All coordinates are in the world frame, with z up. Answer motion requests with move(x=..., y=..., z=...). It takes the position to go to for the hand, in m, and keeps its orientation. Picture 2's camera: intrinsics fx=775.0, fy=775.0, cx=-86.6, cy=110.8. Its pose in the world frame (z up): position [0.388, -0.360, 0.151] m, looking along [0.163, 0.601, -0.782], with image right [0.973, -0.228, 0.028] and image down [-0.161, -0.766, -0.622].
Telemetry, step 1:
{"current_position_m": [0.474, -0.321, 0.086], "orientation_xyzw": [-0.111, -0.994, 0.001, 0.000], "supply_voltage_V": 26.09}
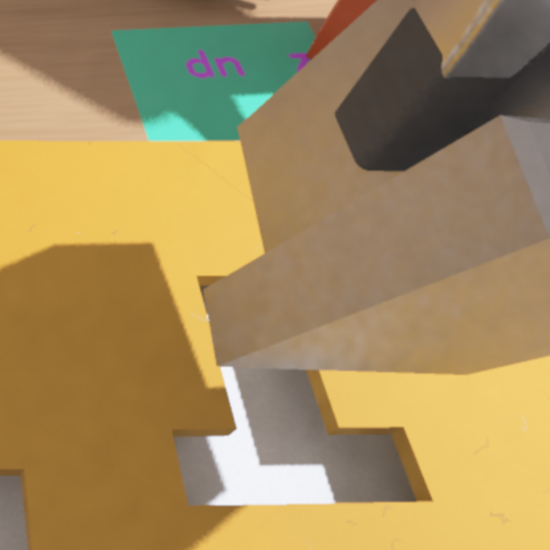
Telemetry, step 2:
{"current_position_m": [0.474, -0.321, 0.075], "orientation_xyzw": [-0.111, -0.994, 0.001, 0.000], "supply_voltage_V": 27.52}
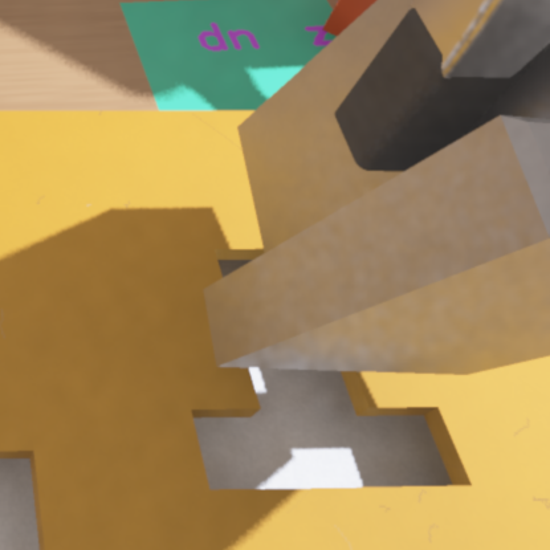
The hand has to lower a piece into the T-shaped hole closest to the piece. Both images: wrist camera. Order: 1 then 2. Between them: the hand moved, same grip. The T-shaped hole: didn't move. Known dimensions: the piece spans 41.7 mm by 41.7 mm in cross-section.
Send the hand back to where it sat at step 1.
move(x=0.474, y=-0.321, z=0.086)
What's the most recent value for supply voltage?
27.52 V
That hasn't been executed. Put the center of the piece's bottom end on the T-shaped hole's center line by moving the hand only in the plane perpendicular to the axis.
move(x=0.472, y=-0.334, z=0.075)
